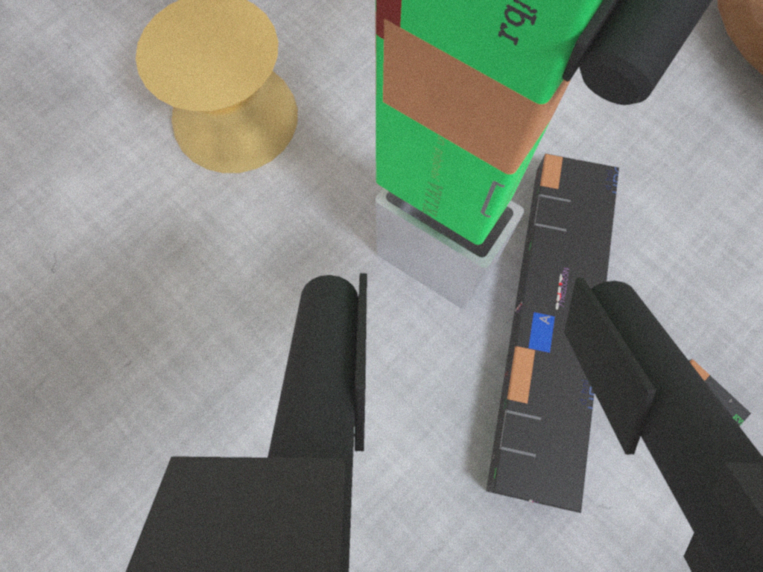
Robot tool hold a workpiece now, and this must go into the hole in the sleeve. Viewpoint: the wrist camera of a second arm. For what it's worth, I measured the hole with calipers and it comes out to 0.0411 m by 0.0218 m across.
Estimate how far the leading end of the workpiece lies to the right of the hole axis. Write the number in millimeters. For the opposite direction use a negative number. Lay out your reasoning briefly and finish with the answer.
Tip at (443, 188), hole at (449, 204)
Gap along the axis ≈ 14.8 mm
Pushed straight in, it lands at (439, 208)
Its miss has a component of 9.3 px to the left
Scale that way ≈ 2.87 px/mm
Offset = 9.3 / 2.87 = 3.2 mm
Answer: -3.2
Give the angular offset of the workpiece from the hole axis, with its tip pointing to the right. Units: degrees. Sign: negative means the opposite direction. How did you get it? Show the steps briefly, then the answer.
Tip at (443, 188)
50 mm back along its center line: (465, 95)
If it were straight, that would be at (463, 95)
The difference has a component of 2.1 px to the right
At about 4.1 px/mm, that's 2.1 / 4.1 = 0.5 mm
Its upper end leans asin(0.5 / 50) = 1° that way, so its tip points to the left
Answer: -1
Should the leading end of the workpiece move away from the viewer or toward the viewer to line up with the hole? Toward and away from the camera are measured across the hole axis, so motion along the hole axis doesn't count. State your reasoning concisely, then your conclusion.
Tip at (443, 188), hole at (449, 204)
Gap along the axis ≈ 14.8 mm
Pushed straight in, it lands at (439, 208)
Its miss has a component of 5.5 px toward the viewer
Scale that way ≈ 2.6 px/mm
Offset = 5.5 / 2.6 = 2.1 mm
Answer: Away
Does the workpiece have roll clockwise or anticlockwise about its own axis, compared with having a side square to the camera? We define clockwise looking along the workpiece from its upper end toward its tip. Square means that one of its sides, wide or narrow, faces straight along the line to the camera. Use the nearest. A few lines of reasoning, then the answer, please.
Across its tip, its midline runs from (391, 157) to (496, 221)
Square to the camera, that would run from (382, 175) to (504, 202)
So it's rolled about 20° clockwise
Answer: Clockwise
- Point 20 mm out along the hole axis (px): (456, 177)
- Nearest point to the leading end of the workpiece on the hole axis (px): (454, 185)
